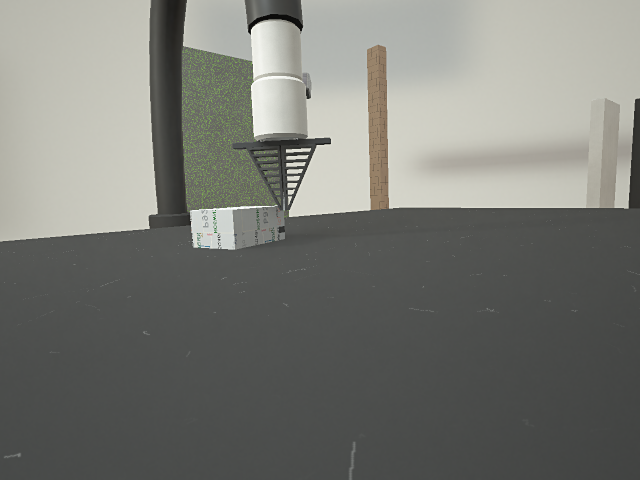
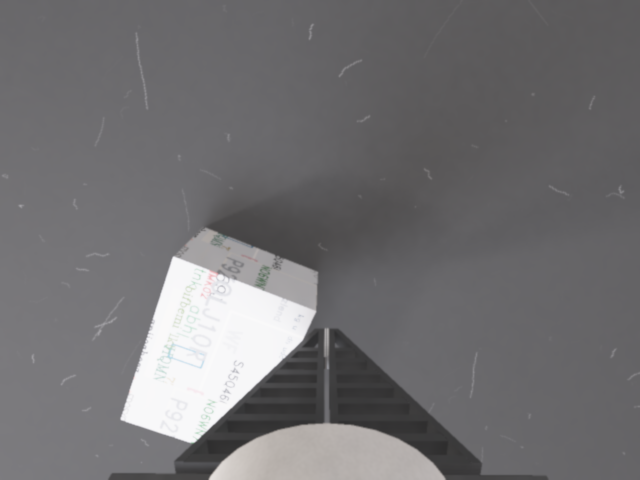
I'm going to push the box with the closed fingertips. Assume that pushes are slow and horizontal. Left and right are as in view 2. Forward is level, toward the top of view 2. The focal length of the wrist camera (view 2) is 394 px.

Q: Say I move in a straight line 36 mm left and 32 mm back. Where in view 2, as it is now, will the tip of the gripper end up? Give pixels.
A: (240, 398)

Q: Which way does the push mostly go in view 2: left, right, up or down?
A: left

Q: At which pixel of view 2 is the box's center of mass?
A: (224, 342)

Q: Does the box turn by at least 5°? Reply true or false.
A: true

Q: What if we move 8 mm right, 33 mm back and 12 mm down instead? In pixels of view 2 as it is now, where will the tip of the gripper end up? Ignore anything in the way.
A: (343, 382)

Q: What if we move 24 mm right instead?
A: (386, 334)

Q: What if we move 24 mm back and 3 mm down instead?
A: (326, 379)

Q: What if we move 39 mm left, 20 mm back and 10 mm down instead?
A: (236, 361)
